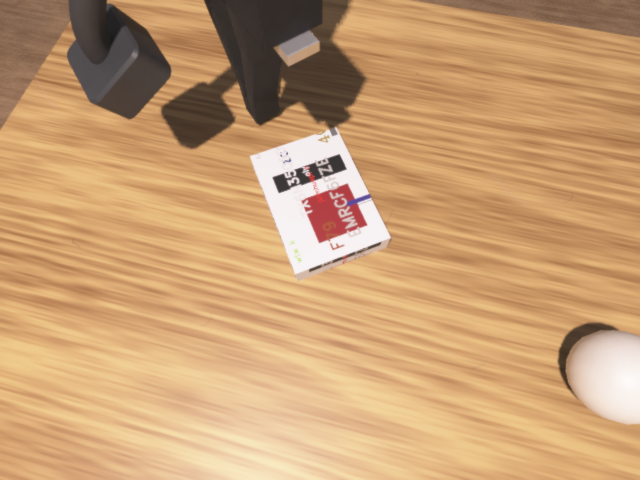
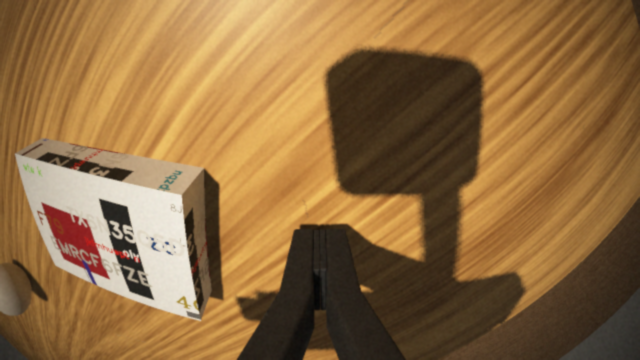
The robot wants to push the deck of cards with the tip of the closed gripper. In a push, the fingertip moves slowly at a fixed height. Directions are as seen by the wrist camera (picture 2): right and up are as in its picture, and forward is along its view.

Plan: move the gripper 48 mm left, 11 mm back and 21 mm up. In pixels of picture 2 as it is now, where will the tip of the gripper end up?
[172, 190]

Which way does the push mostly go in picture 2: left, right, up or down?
left

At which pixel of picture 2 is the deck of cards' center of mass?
[105, 229]

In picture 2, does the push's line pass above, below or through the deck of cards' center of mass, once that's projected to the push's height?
Above it

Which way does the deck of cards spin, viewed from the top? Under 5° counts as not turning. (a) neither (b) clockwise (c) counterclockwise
c

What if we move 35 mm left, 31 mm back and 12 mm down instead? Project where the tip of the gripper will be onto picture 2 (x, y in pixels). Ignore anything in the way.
[188, 319]
